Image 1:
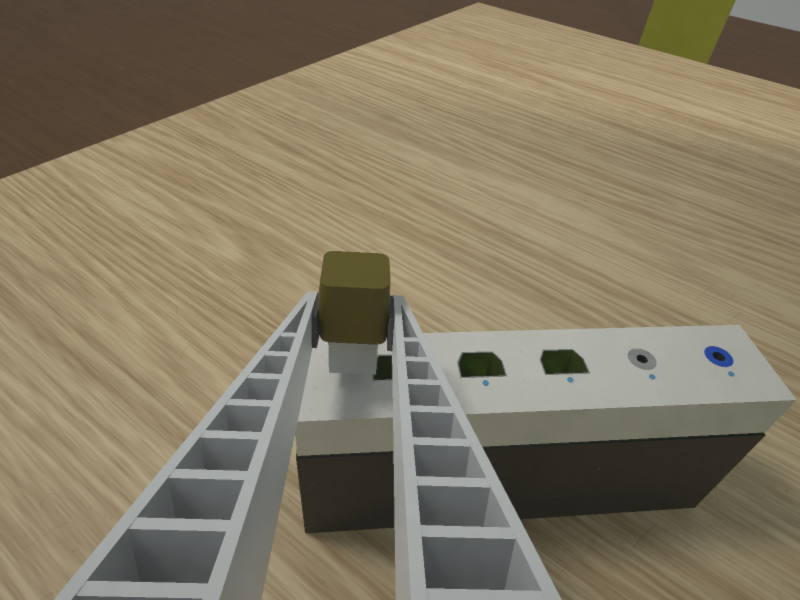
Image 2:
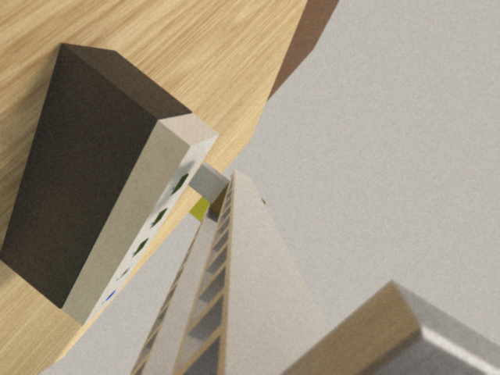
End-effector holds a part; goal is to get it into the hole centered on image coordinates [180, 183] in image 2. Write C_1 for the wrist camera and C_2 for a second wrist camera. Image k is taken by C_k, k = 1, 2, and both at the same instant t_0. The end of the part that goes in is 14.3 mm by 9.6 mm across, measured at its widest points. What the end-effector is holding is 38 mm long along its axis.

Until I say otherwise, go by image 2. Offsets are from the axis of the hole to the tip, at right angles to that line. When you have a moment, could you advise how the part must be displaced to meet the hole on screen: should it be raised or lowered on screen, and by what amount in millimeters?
Lowered, 10.7 mm
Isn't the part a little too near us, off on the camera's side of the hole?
Yes
